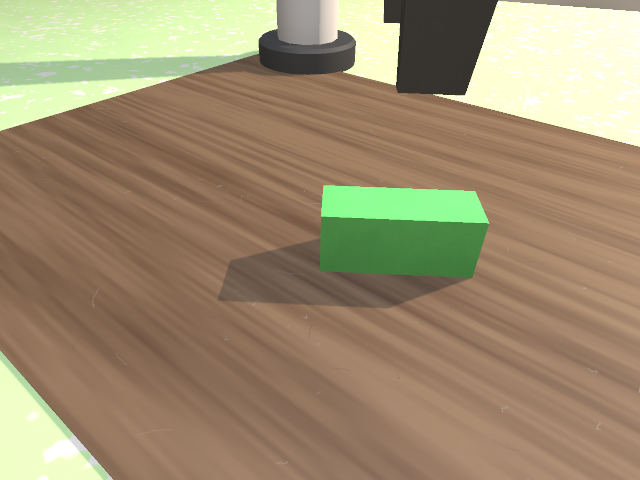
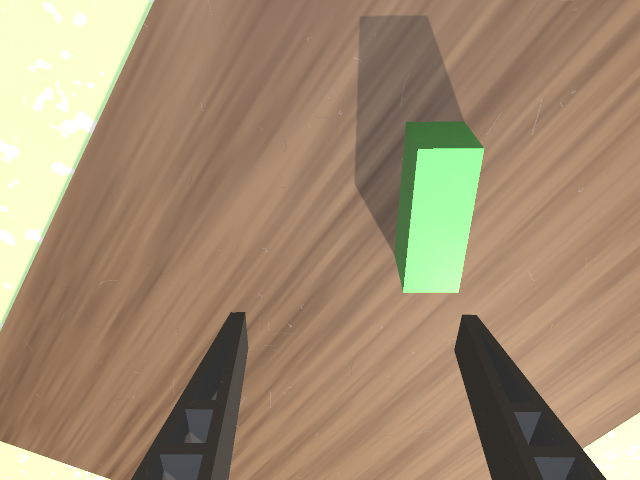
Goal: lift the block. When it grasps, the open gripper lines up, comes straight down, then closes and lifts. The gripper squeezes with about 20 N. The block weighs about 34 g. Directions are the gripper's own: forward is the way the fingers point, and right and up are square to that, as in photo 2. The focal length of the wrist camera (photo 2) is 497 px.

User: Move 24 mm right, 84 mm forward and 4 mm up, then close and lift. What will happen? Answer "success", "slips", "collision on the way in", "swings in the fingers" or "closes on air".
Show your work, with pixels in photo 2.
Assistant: Open fingertips: (335, 174) and (471, 176)
Their height above the table: 10 mm
Way in: clear.
The fingers overlap it by 18 mm from their tips.
Width at the pads: 24 mm
Once gripped, the pads press on it head-on.
Weight: about 34 g
Center of mass: (432, 209), 12 mm horizontally from the middle of where it's gripped
The pads can hold that.
Answer: success
